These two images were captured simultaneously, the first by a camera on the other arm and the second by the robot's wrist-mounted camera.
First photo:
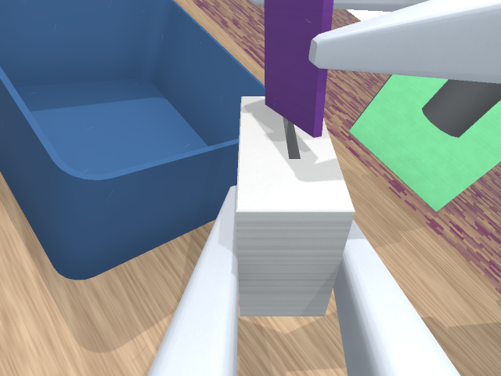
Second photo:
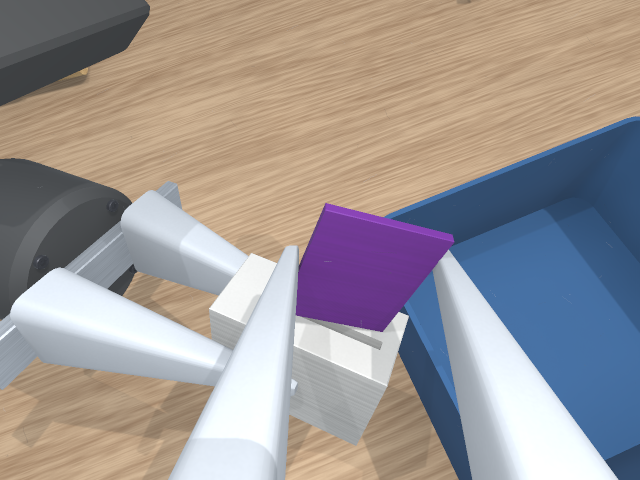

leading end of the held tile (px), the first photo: [289, 118]
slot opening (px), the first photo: [289, 127]
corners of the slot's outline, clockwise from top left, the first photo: [280, 102], [289, 102], [300, 158], [289, 158]
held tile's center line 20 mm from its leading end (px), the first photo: [292, 46]
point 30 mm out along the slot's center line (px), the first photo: [298, 18]
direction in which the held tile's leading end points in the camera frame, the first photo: [0.03, 0.86, 0.51]
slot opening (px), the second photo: [331, 325]
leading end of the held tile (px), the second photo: [332, 319]
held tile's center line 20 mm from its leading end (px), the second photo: [356, 280]
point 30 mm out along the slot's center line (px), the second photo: [348, 259]
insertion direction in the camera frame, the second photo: [-0.13, 0.70, 0.70]
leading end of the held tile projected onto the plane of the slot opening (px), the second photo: [331, 324]
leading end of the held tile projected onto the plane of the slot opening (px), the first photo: [288, 127]

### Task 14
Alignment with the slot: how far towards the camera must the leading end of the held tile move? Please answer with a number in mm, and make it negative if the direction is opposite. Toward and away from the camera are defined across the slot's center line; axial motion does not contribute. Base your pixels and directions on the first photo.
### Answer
0

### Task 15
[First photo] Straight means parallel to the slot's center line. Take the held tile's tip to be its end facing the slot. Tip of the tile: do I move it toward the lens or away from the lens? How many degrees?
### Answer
Away from the lens, 9°

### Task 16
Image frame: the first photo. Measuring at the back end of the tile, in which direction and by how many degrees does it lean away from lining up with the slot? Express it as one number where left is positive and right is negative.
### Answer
+3°

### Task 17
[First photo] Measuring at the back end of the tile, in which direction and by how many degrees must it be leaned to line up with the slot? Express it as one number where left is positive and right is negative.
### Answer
-3°

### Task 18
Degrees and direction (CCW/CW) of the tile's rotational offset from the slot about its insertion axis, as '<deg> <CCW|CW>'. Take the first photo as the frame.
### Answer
21 CCW

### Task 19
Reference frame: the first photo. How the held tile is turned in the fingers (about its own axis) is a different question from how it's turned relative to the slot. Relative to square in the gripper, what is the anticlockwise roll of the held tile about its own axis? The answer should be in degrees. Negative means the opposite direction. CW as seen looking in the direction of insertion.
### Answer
-1
